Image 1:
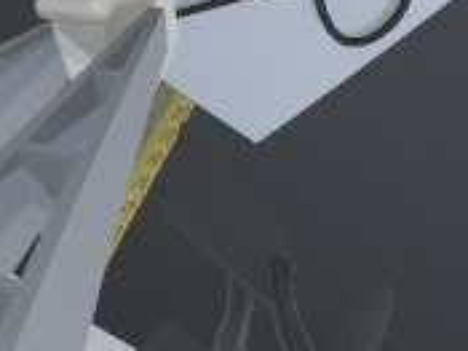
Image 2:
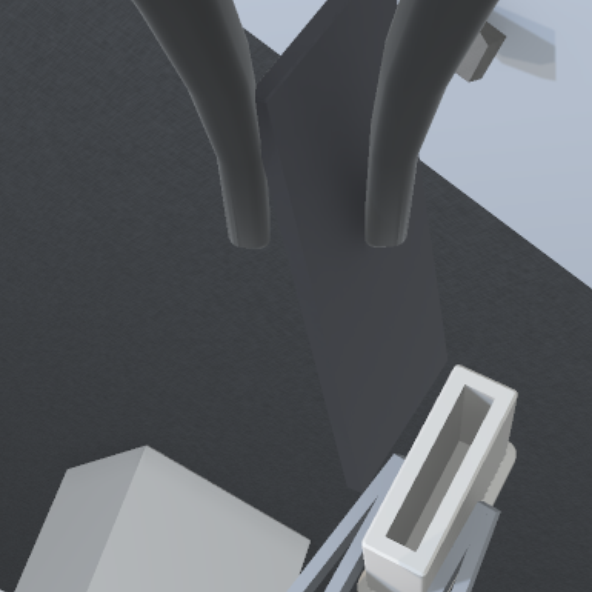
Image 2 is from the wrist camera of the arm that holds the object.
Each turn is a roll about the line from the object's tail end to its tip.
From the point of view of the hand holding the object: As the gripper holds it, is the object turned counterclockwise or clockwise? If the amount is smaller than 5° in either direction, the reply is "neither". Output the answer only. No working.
Clockwise
